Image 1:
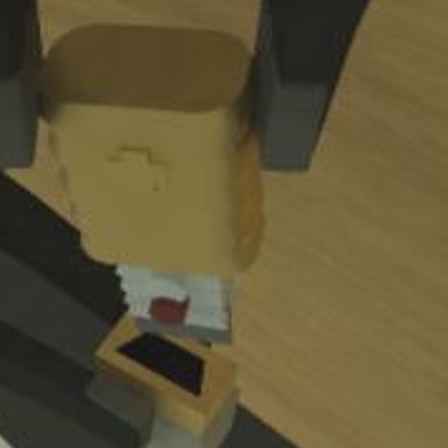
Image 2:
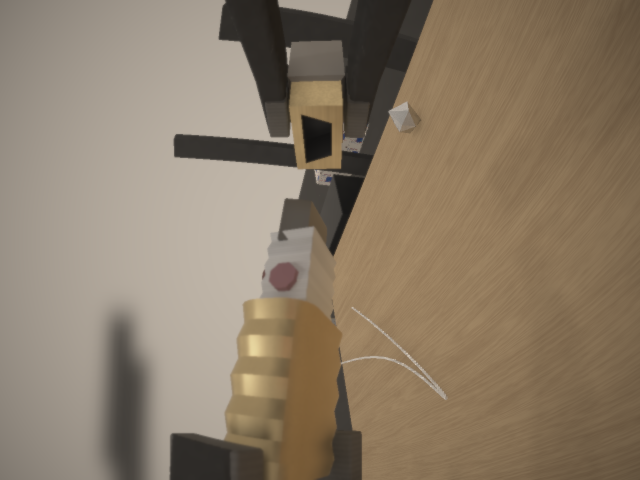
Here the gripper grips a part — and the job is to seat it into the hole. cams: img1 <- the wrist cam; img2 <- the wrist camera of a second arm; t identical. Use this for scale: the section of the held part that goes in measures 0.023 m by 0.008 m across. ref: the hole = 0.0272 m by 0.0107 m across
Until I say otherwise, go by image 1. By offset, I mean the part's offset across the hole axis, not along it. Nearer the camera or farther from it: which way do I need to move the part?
Farther from it.
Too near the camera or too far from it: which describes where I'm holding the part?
Too near the camera.
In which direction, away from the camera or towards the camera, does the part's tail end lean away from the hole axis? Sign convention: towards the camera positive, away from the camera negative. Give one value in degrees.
1
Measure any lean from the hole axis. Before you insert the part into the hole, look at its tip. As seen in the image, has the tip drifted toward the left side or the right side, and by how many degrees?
The right side, 8 degrees
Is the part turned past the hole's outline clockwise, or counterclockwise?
counterclockwise
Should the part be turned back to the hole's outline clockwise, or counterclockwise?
clockwise
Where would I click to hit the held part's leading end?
x=189, y=324
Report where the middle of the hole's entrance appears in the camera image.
x=166, y=359
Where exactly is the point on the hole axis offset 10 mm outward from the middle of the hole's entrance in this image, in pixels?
x=167, y=340
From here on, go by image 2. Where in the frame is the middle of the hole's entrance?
x=317, y=140
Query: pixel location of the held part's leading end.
x=309, y=216
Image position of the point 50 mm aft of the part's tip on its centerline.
x=291, y=361
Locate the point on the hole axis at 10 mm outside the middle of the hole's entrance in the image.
x=317, y=160
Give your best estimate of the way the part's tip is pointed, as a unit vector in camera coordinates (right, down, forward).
[0.08, -0.84, 0.54]
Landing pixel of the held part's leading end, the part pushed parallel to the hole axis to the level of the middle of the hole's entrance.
x=310, y=153
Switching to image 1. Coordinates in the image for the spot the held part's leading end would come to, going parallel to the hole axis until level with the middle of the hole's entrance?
x=183, y=380
